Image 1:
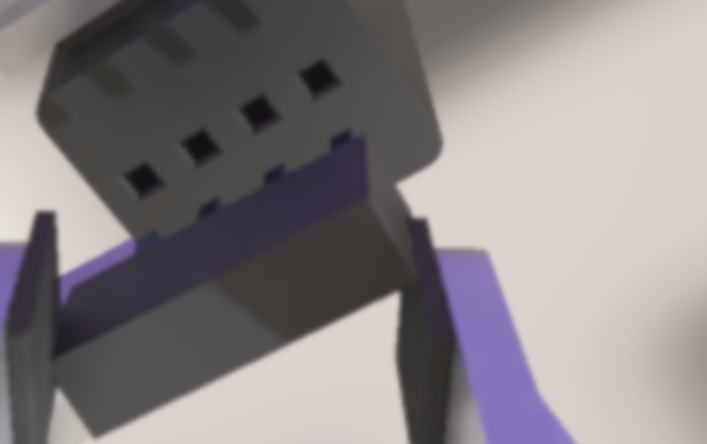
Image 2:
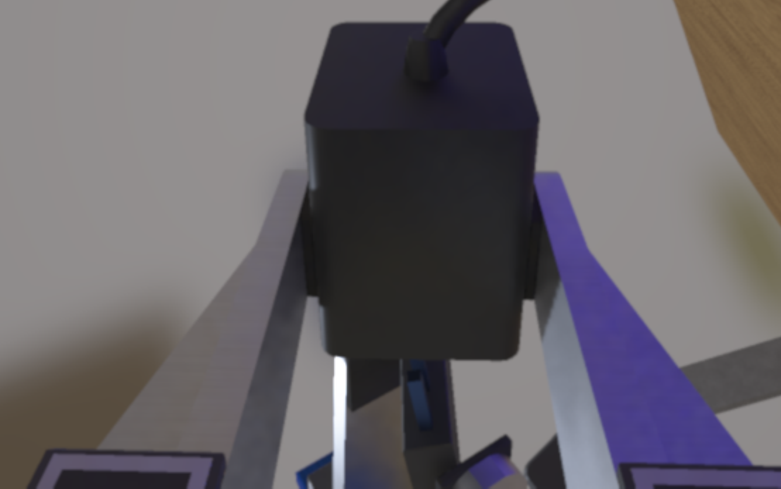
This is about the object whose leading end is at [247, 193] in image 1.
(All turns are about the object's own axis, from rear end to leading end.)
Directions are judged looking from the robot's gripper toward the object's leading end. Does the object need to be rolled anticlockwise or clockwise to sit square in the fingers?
Clockwise
